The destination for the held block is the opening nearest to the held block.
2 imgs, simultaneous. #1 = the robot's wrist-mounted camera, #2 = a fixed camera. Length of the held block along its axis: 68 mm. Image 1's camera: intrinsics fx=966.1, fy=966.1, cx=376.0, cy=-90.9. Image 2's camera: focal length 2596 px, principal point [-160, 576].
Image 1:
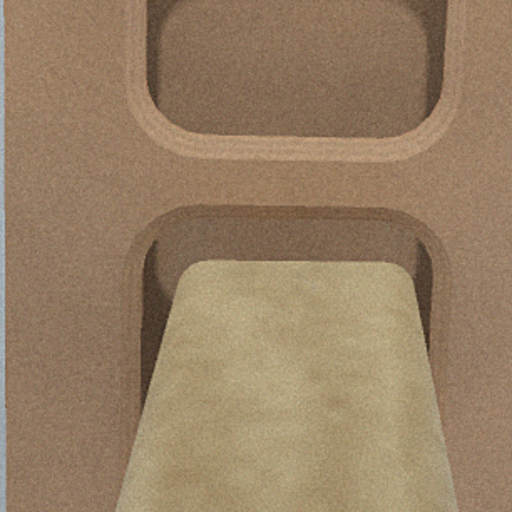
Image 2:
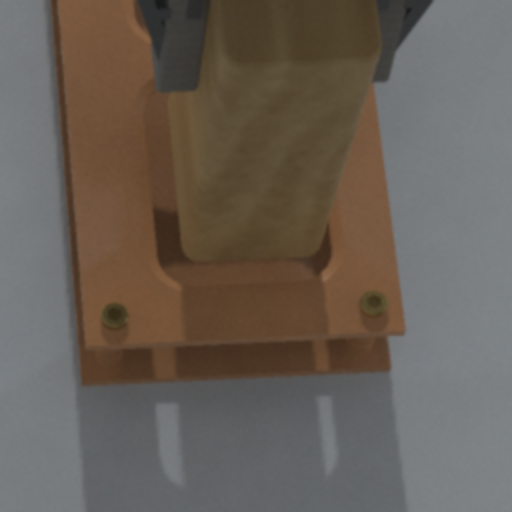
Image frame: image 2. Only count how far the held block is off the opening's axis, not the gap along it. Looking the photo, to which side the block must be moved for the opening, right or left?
Left
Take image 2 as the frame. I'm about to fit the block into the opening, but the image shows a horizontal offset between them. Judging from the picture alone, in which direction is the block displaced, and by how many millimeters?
Right, 1 mm.
